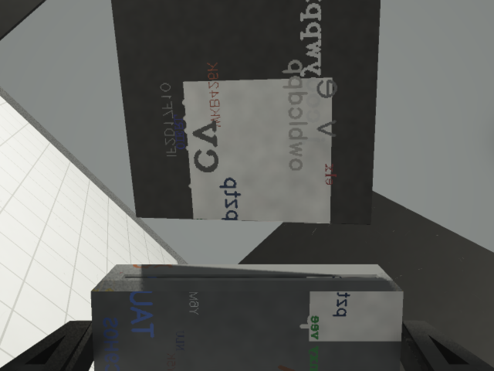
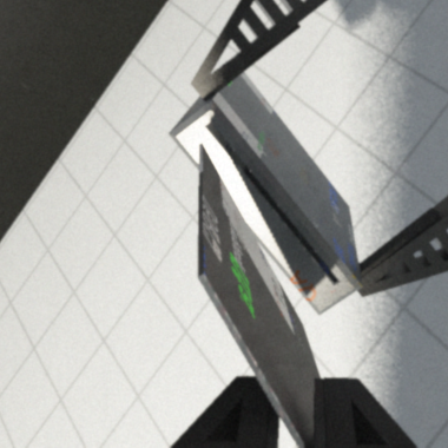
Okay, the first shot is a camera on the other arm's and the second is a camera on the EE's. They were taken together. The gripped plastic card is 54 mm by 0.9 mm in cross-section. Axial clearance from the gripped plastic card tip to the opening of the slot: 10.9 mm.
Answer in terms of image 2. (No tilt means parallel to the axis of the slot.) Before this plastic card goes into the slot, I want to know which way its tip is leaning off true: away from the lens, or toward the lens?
Away from the lens
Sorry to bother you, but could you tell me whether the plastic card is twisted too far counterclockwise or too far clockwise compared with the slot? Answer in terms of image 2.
Clockwise
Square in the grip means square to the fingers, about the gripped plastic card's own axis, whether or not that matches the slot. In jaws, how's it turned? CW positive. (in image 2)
-27.9°
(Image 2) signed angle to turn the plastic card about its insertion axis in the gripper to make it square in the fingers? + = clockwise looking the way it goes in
+27.9°
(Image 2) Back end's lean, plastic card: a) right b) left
a
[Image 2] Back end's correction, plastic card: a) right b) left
b
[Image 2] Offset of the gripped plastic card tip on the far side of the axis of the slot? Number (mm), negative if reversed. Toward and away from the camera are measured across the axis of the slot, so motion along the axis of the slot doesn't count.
5
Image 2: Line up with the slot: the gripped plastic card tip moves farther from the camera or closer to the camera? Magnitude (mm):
5 mm closer
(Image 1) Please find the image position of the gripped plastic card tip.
(248, 220)
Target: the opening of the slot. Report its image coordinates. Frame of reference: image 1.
(250, 276)
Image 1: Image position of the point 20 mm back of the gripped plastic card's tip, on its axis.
(244, 133)
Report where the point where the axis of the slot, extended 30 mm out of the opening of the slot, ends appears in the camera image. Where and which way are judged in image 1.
(250, 136)
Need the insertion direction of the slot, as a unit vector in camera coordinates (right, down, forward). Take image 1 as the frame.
[0.00, 0.99, 0.13]
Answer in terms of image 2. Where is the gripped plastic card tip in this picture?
(253, 237)
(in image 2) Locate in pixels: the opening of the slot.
(274, 206)
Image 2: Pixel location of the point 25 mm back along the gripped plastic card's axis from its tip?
(261, 274)
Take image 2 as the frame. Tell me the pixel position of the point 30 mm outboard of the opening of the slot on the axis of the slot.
(267, 252)
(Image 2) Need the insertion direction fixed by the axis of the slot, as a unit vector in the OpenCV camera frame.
[0.02, -0.28, 0.96]
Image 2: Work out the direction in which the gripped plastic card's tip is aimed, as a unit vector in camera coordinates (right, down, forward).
[-0.13, -0.21, 0.97]
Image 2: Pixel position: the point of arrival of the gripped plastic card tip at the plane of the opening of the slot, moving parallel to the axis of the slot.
(256, 221)
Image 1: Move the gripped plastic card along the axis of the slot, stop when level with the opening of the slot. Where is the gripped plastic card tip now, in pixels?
(248, 266)
